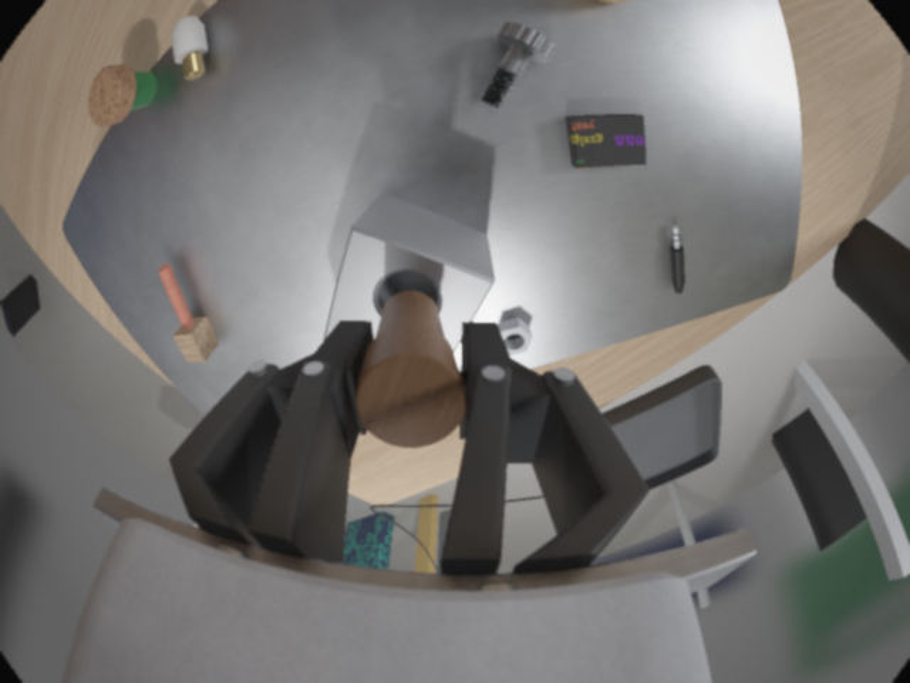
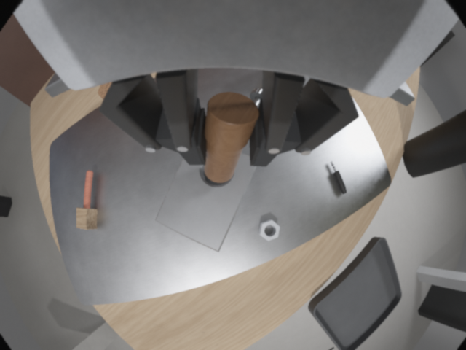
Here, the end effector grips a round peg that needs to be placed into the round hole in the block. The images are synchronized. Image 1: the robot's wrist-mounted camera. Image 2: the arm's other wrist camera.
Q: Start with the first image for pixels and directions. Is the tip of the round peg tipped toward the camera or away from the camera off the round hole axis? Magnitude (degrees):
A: away, 17°
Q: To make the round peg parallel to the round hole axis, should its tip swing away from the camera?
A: no
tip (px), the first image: (410, 319)
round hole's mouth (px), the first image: (407, 301)
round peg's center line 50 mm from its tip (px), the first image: (410, 386)
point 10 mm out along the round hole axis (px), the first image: (403, 315)
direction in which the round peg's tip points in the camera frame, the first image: [-0.13, -0.41, 0.90]
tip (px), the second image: (219, 169)
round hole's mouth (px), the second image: (216, 169)
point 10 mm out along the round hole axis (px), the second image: (216, 166)
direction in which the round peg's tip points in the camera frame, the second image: [-0.18, 0.43, 0.89]
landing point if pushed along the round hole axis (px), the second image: (219, 172)
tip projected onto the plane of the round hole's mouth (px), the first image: (413, 305)
